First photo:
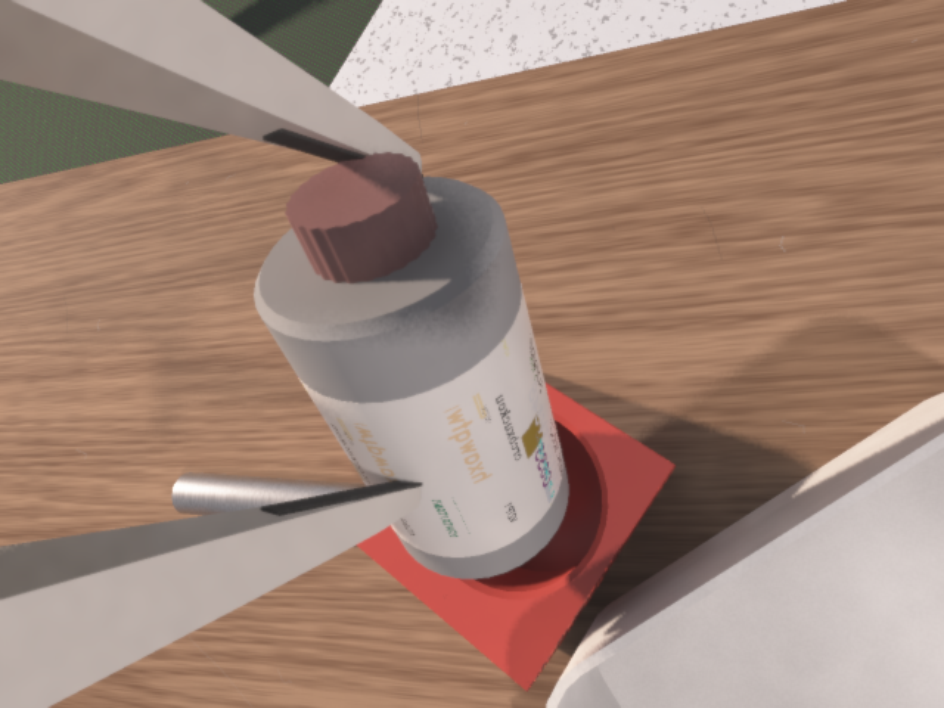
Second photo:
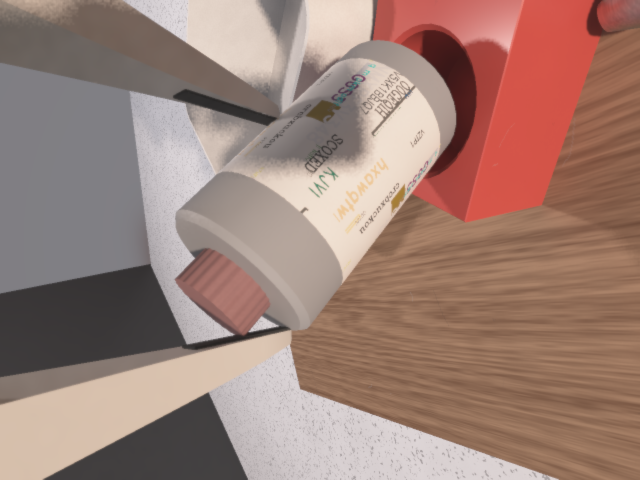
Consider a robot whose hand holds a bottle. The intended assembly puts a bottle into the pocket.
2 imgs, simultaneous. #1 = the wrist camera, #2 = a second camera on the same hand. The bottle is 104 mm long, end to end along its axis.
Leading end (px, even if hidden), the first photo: [481, 497]
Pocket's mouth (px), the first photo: [510, 498]
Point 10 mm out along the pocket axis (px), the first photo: [501, 499]
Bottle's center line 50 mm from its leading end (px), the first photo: [433, 383]
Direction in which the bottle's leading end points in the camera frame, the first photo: [0.24, 0.70, 0.67]
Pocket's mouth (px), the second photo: [416, 105]
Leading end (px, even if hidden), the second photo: [395, 103]
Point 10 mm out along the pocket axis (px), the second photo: [398, 106]
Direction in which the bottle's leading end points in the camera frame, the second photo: [0.59, -0.70, 0.40]
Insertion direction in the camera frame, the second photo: [0.86, -0.18, 0.48]
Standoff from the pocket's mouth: 1.6 cm
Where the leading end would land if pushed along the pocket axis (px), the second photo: [424, 102]
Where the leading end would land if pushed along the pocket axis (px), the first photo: [495, 496]
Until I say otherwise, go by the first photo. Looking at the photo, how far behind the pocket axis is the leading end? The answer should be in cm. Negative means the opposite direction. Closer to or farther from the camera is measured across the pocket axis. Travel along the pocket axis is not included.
0.5
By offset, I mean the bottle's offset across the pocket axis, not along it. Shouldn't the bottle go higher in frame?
No
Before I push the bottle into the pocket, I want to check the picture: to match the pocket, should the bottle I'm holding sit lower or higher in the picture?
lower
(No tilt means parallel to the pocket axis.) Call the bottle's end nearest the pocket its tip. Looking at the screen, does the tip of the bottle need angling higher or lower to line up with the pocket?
Higher
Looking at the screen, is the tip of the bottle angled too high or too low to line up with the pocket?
Too low
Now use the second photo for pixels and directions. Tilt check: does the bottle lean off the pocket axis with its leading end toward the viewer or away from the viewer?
Away
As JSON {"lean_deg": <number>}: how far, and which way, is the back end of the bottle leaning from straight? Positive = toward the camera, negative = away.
{"lean_deg": 13}
